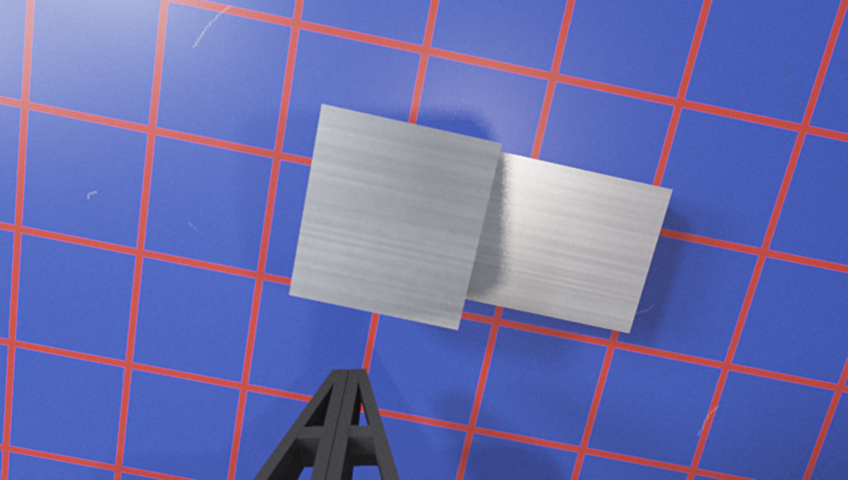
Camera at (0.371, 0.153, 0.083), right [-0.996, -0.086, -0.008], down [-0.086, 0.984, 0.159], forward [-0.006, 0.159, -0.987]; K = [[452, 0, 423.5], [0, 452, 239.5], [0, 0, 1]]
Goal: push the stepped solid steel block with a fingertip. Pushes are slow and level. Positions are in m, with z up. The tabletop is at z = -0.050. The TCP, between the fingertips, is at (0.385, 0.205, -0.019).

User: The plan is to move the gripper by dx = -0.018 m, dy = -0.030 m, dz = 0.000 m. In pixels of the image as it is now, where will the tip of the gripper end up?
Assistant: (435, 265)

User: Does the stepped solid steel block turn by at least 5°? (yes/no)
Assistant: no
